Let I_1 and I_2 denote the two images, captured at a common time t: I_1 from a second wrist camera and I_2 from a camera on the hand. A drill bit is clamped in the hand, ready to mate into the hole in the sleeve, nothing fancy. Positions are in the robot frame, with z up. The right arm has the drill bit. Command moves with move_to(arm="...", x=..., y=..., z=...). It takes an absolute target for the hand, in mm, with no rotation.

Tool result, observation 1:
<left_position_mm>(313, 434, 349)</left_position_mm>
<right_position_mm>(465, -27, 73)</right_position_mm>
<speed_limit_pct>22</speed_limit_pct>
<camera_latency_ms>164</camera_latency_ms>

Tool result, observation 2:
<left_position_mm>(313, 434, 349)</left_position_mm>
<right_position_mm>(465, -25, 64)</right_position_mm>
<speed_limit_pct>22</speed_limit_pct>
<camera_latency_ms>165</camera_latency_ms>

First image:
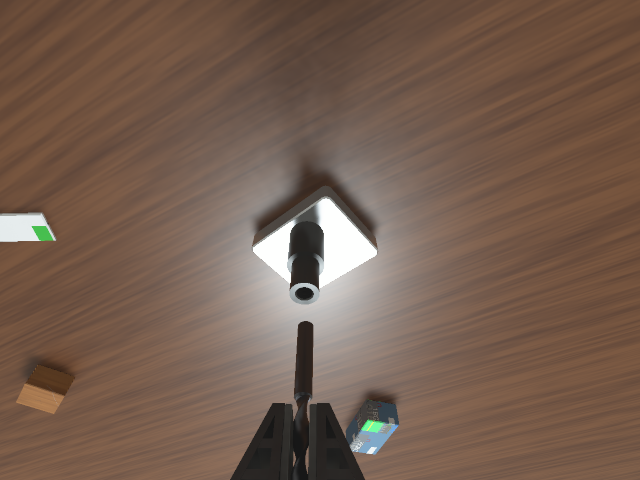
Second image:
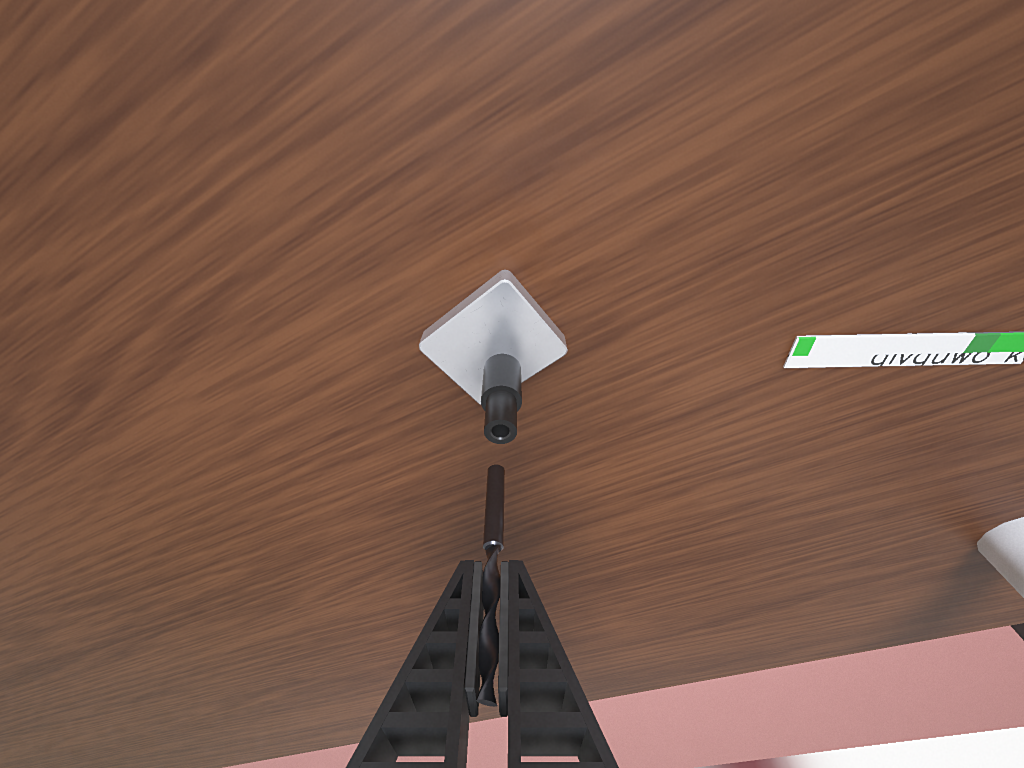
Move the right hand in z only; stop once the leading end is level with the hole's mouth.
move_to(arm="right", x=465, y=-25, z=48)
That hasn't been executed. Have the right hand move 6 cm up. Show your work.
Now at (465, -25, 64)
Move by (0, 0, 60)
x: 465 + 0 = 465
y: -25 + 0 = -25
z: 64 + 60 = 124
=> move_to(arm="right", x=465, y=-25, z=124)
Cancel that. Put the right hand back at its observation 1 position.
move_to(arm="right", x=465, y=-27, z=73)
